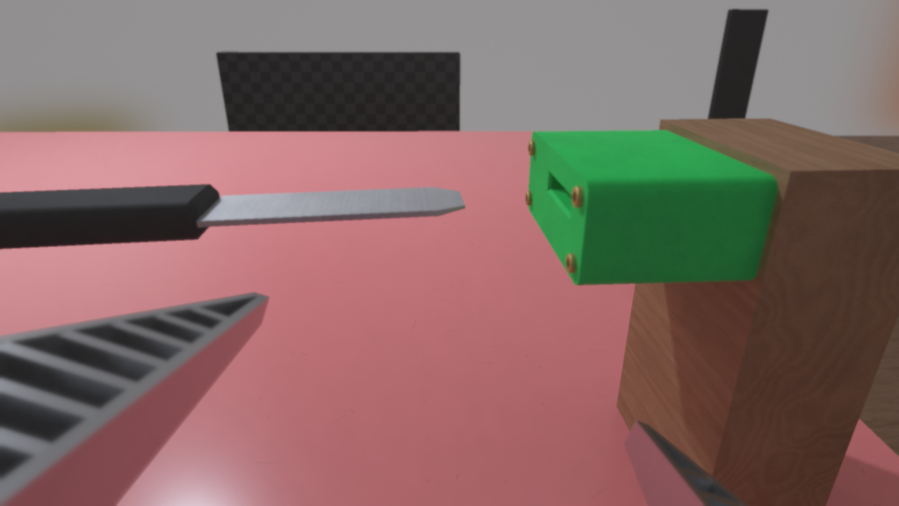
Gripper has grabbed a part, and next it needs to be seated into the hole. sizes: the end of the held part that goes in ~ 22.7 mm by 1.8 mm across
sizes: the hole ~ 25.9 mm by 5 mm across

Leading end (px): x=462, y=199
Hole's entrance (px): x=558, y=193
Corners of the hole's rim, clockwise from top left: x=549, y=174, x=571, y=198, x=569, y=215, x=548, y=189
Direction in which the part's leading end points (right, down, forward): [1.00, -0.05, 0.08]
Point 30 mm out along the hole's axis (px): x=459, y=195
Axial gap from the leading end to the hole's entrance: 0.0291 m
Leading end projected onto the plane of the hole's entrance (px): x=558, y=197
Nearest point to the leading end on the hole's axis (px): x=462, y=195
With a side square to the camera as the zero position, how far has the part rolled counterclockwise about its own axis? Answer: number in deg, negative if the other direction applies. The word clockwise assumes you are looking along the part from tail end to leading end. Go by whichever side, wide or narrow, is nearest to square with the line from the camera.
-18
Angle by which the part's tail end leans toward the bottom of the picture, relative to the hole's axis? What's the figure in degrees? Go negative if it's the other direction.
1
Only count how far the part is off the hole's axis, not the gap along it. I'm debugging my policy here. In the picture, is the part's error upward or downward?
Downward
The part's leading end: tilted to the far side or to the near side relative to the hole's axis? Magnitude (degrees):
Far side, 1°
